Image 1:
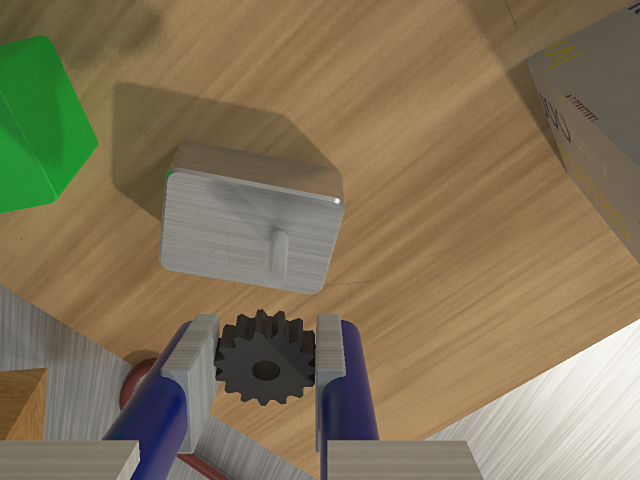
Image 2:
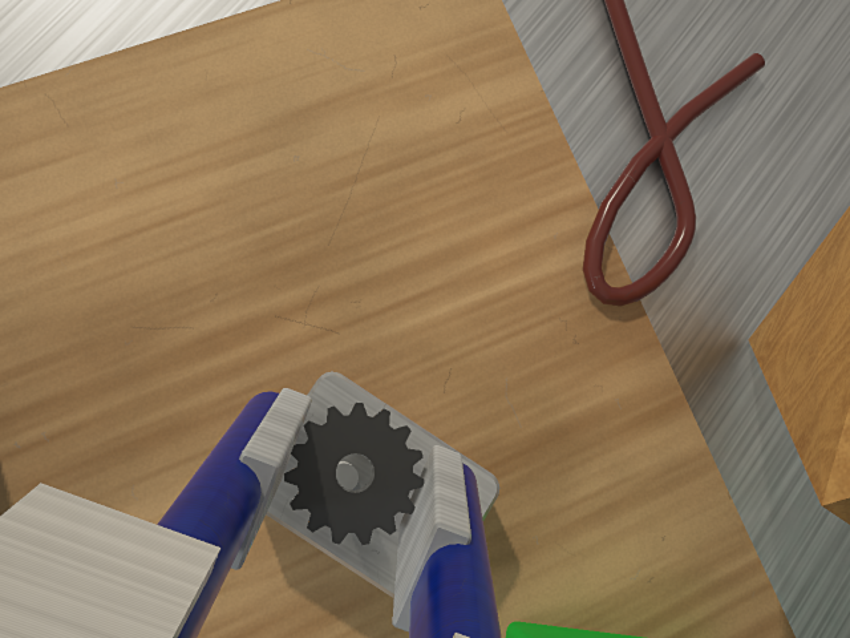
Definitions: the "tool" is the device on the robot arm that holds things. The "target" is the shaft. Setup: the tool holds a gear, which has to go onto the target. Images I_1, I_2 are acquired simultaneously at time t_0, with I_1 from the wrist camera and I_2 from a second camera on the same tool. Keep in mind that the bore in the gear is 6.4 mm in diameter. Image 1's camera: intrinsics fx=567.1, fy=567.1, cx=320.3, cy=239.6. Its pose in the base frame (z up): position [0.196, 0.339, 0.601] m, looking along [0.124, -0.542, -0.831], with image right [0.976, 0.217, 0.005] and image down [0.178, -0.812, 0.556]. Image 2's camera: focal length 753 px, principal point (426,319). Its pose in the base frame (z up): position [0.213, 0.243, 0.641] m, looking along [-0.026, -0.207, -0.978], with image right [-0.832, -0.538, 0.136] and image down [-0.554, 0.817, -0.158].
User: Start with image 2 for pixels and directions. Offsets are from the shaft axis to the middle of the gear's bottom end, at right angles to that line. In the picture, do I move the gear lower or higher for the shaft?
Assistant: Move it lower in the picture.

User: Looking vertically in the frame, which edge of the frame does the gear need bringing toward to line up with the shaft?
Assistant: The bottom edge

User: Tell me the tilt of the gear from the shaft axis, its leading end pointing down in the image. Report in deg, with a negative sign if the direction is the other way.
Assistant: 0

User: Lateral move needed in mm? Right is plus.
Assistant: -1.0 mm

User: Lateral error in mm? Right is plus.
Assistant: 1.0 mm
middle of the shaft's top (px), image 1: (274,279)
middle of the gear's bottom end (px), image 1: (268,347)
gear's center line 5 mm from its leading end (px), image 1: (266,363)
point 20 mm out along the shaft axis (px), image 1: (269,331)
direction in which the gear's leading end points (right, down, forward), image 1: [-0.01, -0.56, 0.83]
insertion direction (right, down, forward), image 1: [0.00, -0.56, 0.83]
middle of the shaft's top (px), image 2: (344,477)
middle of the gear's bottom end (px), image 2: (353,471)
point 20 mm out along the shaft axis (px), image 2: (347,483)
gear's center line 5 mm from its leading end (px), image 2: (354,472)
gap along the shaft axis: 22.7 mm
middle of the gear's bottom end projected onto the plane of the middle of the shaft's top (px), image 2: (349,467)
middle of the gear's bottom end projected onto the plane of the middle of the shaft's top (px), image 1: (274,286)

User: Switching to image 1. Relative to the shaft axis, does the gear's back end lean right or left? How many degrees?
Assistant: right, 1°
